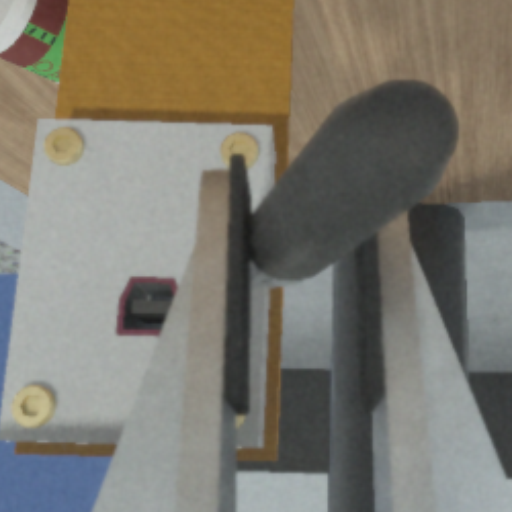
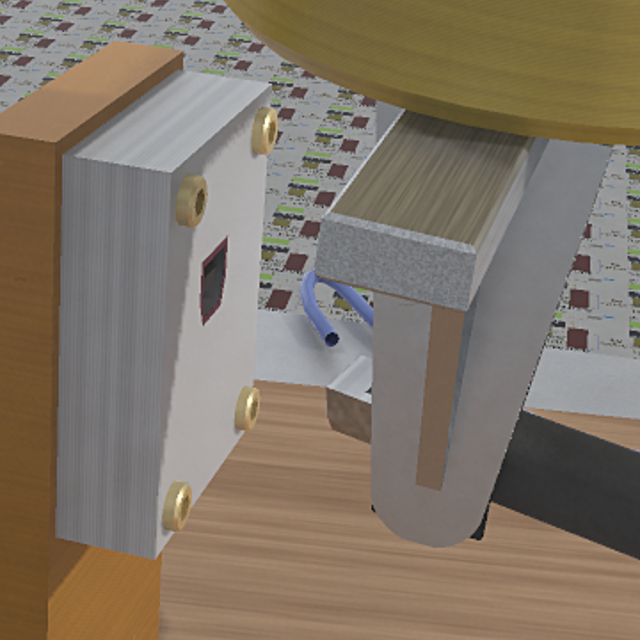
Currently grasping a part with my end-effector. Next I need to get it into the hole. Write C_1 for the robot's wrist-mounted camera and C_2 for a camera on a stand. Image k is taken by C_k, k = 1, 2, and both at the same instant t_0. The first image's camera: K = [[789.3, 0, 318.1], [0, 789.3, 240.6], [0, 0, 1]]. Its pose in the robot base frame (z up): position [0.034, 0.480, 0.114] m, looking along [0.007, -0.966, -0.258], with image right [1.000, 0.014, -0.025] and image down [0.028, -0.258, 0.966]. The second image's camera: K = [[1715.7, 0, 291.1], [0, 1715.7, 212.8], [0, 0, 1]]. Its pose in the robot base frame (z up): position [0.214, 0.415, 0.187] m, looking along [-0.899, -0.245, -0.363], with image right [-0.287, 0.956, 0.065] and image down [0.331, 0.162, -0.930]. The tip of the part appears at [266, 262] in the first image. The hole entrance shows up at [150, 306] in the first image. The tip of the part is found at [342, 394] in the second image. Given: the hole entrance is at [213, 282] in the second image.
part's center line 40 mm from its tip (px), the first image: [369, 163]
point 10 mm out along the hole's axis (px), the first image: [138, 294]
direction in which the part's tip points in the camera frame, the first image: [-0.30, 0.26, 0.92]
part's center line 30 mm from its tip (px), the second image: [560, 476]
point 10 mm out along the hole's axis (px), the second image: [282, 295]
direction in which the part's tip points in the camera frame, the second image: [-0.83, -0.27, 0.49]
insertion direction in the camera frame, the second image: [-0.96, -0.16, 0.25]
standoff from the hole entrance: 24.4 mm
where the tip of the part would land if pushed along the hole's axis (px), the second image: [159, 358]
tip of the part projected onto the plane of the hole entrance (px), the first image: [273, 295]

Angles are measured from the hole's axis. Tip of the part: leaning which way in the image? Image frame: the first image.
Left

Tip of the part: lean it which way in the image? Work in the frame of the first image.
Right

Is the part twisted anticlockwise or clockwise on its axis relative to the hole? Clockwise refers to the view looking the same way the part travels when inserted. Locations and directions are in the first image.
anticlockwise

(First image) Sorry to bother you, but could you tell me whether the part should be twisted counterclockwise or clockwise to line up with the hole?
Clockwise

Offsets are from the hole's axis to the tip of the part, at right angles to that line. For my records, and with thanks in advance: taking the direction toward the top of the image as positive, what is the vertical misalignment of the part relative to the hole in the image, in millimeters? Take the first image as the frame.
+1.9 mm

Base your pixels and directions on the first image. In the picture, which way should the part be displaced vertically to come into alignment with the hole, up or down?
Down
